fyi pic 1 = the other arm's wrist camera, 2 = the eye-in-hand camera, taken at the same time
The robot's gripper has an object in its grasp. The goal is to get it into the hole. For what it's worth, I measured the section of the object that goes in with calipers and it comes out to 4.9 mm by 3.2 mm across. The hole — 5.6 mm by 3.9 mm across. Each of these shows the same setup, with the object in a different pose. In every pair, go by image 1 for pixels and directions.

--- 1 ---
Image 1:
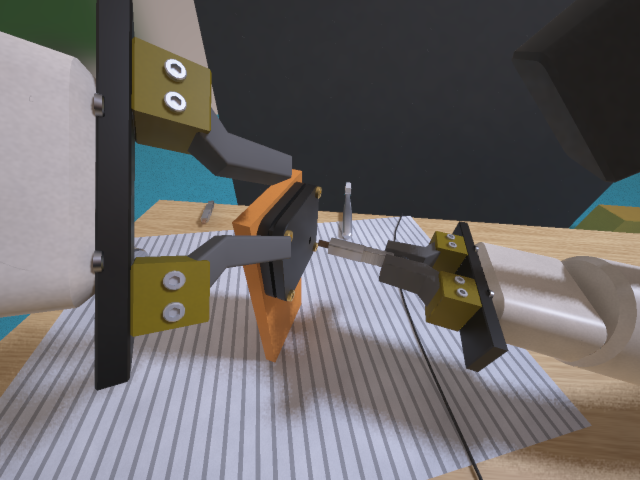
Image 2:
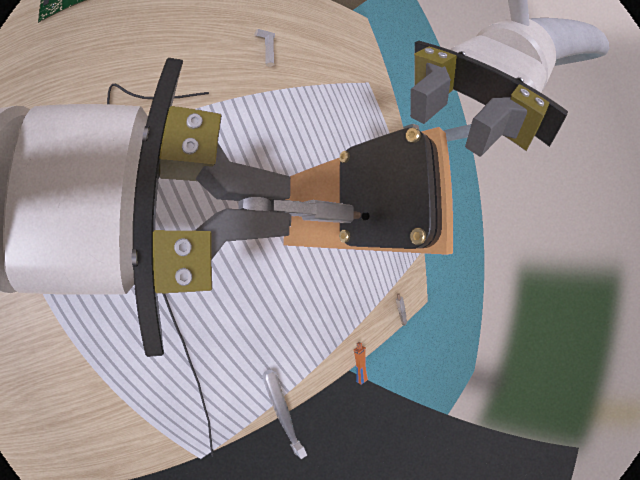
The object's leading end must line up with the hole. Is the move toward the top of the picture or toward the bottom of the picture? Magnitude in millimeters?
0.0 mm

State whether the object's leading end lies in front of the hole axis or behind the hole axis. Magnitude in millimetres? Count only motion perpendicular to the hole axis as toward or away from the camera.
0.0 mm

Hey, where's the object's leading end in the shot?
(318, 242)

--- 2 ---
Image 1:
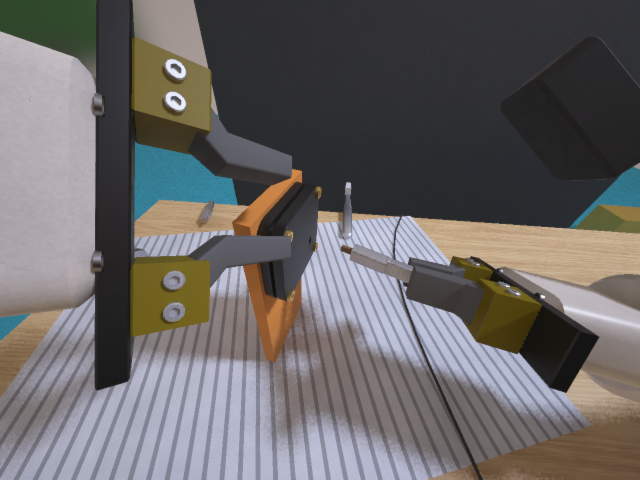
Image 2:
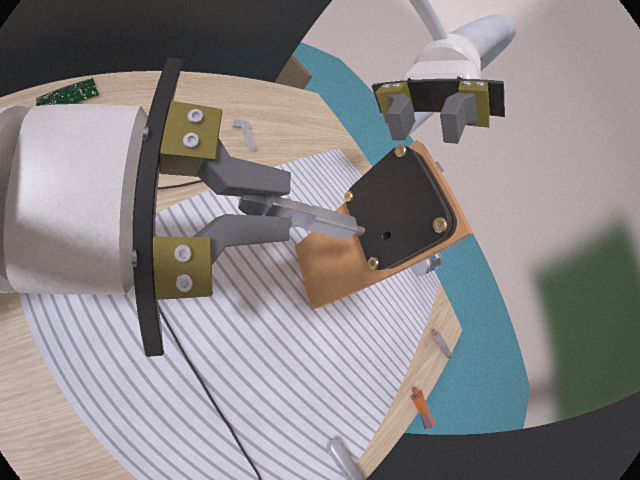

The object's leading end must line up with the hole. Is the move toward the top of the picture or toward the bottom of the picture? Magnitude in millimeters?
0.6 mm down

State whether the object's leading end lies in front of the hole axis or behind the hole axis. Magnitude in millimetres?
1.7 mm in front

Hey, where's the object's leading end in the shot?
(341, 247)

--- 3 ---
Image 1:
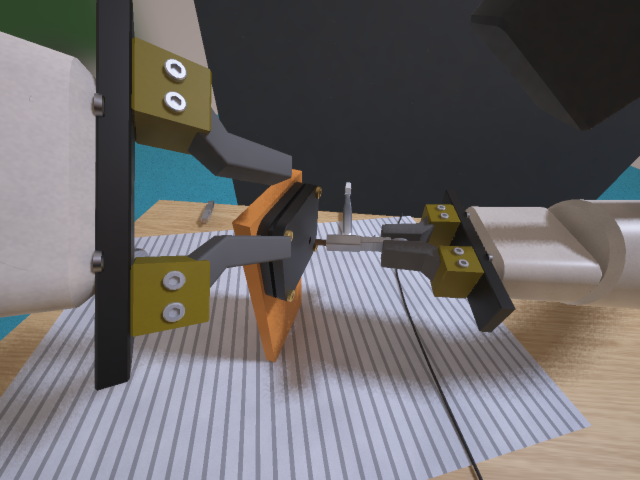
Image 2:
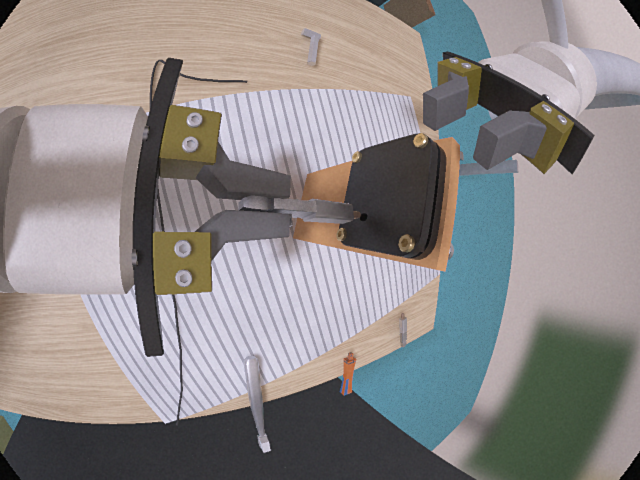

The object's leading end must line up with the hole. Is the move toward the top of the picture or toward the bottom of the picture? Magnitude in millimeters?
0.2 mm up

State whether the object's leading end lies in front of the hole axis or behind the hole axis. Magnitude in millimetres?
0.1 mm behind

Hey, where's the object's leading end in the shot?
(315, 242)

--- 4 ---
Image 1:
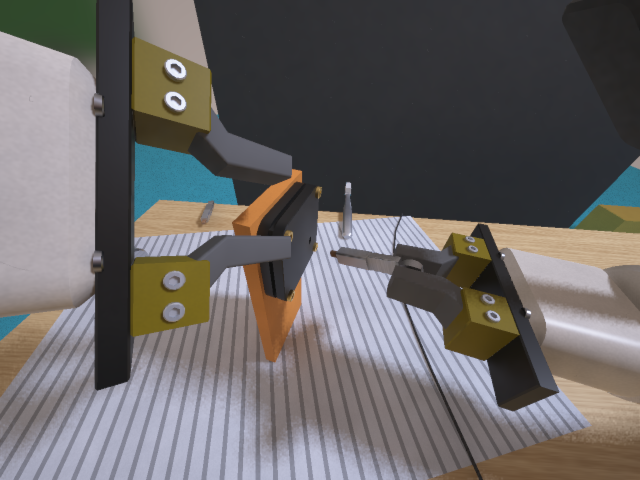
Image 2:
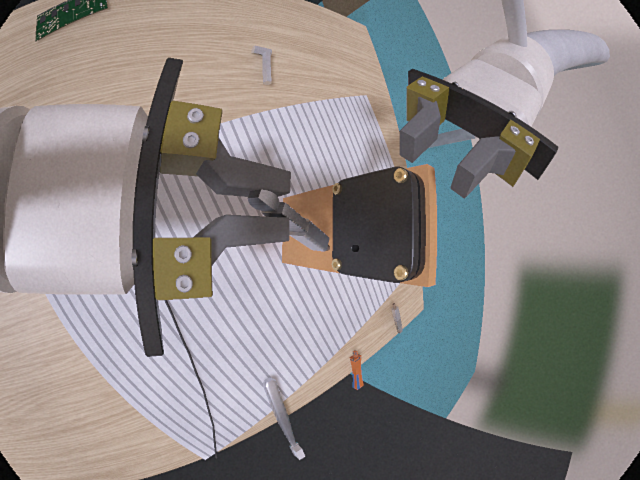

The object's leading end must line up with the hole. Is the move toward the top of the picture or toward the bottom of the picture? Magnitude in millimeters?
4.7 mm up

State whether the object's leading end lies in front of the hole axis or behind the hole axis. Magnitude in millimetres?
4.0 mm behind

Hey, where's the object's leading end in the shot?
(331, 253)
